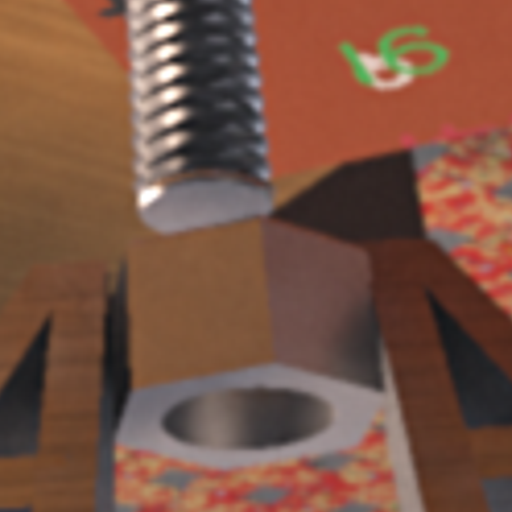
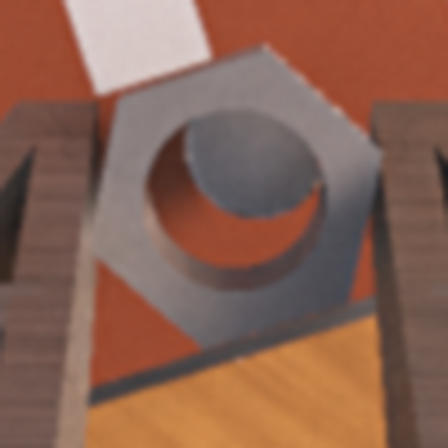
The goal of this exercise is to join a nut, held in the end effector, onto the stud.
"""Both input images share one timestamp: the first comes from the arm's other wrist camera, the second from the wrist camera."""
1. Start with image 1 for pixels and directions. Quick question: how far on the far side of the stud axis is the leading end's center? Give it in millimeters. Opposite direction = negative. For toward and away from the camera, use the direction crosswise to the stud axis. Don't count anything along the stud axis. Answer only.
-1.4

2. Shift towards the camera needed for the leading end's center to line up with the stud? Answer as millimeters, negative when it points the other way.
-1.4
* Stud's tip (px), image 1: (205, 210)
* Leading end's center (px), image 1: (235, 272)
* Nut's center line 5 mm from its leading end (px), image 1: (244, 379)
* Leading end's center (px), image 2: (233, 183)
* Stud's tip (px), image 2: (258, 148)
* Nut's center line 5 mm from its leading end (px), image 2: (234, 196)
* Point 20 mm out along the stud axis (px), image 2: (268, 200)
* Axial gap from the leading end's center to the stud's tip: 3.8 mm
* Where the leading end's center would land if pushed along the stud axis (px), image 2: (233, 174)
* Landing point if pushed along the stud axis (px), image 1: (228, 198)

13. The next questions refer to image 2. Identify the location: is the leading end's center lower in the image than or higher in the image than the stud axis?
Lower

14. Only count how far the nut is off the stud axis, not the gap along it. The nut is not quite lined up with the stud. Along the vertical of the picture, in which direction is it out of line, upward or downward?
Downward

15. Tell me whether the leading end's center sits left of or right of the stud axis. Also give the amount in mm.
Left, 1.3 mm

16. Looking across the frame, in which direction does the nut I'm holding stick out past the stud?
To the left.
